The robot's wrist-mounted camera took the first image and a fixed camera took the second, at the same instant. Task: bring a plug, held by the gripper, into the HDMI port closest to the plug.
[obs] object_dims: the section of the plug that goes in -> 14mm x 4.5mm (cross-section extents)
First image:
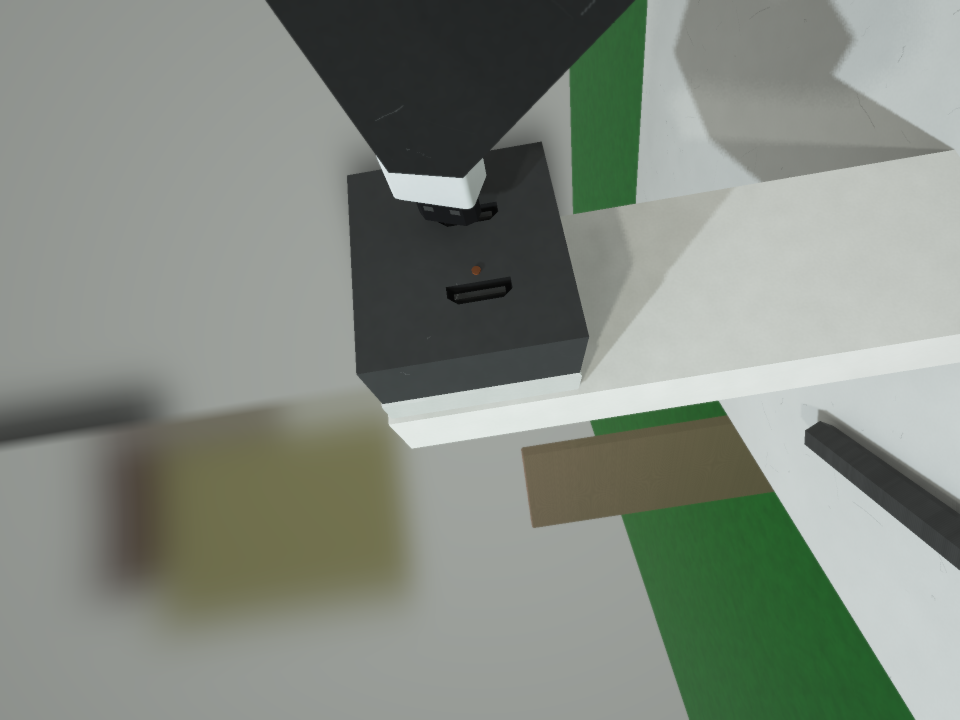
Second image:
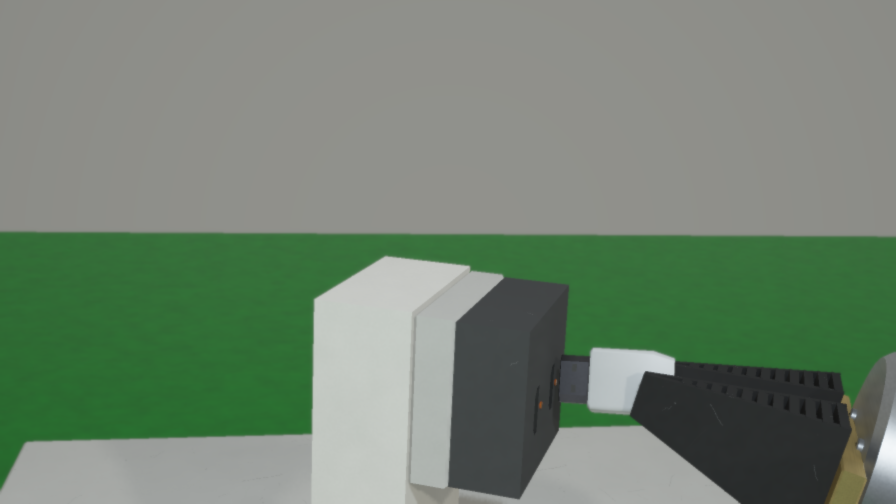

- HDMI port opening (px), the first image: (467, 214)
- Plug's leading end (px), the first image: (449, 215)
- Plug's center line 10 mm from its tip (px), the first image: (439, 183)
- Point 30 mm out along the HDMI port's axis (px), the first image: (448, 106)
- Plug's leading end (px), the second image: (560, 378)
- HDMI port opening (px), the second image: (551, 387)
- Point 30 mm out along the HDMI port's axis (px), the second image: (651, 402)
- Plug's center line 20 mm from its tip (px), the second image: (628, 382)
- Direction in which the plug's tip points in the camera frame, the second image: [-0.97, -0.03, 0.24]
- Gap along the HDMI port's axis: 3 mm
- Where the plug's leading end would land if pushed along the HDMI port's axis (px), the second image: (551, 376)
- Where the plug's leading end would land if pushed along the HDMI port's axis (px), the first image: (451, 223)
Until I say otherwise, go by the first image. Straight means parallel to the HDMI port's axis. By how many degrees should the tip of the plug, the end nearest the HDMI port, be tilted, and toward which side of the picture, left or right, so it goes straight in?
3° to the left
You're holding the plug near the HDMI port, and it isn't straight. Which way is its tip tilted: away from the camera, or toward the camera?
toward
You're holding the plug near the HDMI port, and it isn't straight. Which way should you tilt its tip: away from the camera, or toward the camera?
away
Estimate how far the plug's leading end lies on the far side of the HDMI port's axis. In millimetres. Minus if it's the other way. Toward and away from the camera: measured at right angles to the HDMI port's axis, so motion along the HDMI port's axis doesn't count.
-1
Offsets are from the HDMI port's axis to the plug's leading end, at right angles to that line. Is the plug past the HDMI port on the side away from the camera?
No
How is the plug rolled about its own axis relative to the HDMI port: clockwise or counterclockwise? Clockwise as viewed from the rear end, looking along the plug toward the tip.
Clockwise
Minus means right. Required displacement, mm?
-4 mm
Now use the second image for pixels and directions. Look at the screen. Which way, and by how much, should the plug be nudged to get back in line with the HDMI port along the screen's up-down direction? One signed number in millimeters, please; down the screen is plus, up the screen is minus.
+3 mm
